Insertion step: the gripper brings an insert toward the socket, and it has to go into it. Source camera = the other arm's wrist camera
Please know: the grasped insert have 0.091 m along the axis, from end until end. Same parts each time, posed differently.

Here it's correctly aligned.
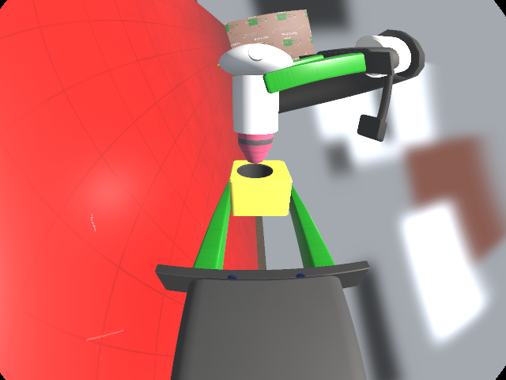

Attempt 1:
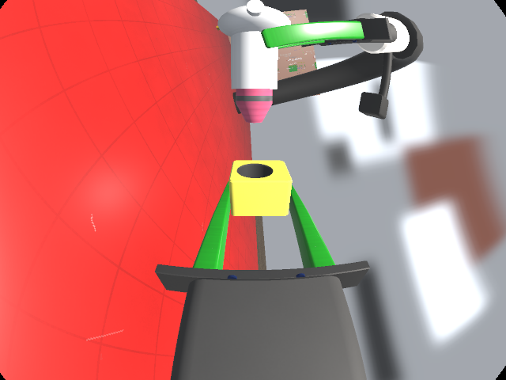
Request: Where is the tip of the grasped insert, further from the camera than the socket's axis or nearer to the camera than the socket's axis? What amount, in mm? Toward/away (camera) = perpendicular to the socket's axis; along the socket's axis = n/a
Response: Further, 2.6 mm

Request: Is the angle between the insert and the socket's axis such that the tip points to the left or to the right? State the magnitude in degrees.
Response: 0.0 degrees

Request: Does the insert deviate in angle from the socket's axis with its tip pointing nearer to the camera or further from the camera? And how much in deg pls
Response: 0.0 degrees

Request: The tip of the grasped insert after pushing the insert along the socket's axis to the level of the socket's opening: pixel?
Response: (253, 168)

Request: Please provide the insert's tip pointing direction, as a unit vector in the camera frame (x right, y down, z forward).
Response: [0.00, 0.87, 0.50]

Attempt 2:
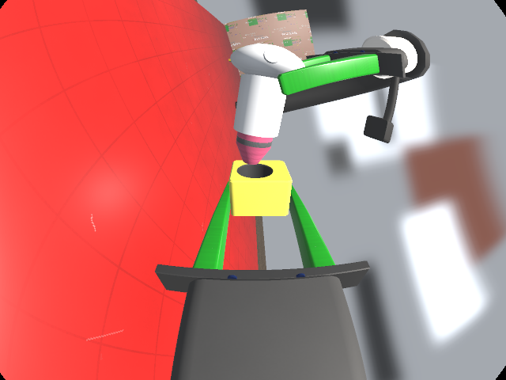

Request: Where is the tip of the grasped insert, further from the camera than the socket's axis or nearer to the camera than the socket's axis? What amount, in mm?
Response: Nearer, 1.9 mm

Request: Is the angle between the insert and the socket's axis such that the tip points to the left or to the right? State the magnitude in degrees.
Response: Left, 9.0 degrees

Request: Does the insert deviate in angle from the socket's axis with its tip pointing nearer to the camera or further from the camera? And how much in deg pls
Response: Further, 1.4 degrees

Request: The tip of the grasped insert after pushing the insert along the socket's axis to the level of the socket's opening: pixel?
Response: (250, 171)

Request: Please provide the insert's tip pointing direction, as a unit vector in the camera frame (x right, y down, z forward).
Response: [-0.16, 0.84, 0.52]
